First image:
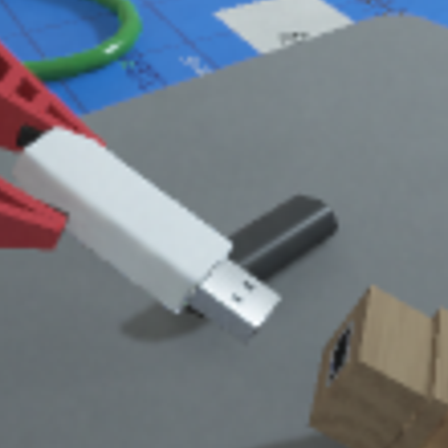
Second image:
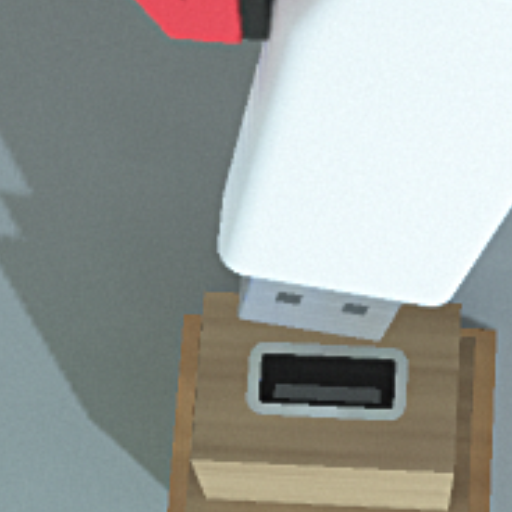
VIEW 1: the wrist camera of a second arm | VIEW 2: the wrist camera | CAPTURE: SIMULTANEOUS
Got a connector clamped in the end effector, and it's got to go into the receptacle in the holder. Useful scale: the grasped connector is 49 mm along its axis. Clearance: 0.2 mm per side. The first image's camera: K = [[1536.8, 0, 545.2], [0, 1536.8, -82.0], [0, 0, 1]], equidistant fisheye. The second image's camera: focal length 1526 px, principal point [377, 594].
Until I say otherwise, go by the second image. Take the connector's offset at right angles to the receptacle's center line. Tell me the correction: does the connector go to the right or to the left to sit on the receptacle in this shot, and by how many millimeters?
To the right, 0.7 millimeters

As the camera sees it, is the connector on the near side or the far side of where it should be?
the far side

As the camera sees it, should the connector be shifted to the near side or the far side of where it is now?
the near side

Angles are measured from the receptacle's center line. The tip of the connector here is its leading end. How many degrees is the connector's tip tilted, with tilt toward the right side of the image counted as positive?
-12.8°

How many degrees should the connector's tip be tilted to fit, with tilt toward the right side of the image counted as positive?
12.8°

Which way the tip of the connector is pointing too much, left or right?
It points too much to the left.
